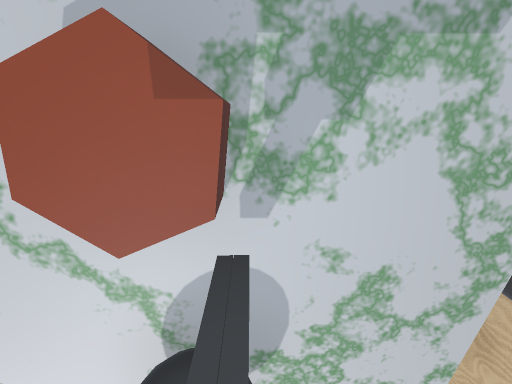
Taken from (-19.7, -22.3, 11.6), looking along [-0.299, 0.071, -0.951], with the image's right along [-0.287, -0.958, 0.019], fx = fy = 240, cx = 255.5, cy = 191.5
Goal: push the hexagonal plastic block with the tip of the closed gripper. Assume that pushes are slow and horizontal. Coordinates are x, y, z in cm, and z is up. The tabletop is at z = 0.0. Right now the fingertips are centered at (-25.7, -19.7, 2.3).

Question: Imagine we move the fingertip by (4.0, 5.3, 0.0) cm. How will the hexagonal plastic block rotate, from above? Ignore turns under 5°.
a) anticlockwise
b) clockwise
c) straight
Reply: b

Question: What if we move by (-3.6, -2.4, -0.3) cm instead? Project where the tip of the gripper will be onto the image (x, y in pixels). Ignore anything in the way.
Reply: (302, 309)

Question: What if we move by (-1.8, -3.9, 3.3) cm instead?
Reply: (357, 339)

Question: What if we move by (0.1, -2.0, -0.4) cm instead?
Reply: (275, 248)

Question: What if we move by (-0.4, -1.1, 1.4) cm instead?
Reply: (261, 288)

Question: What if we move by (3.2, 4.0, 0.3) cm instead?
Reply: (116, 232)

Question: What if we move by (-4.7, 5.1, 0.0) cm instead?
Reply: (169, 363)
